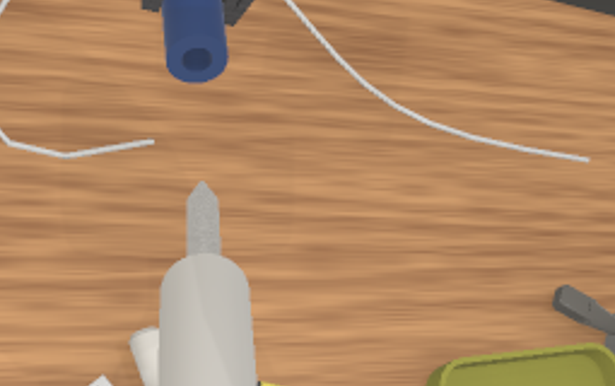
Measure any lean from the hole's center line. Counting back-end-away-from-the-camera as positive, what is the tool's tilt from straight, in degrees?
-24.3 degrees
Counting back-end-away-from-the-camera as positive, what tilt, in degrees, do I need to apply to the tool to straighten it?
24.3 degrees
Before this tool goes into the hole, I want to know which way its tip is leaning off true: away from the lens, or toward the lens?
Away from the lens
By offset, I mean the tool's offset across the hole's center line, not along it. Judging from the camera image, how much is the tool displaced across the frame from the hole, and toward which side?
1 mm toward the left
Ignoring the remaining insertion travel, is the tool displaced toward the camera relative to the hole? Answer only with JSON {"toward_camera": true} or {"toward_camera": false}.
{"toward_camera": true}
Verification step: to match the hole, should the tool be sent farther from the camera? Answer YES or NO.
YES
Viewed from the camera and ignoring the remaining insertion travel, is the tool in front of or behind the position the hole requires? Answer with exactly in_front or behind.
in_front
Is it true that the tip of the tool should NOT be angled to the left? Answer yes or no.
no
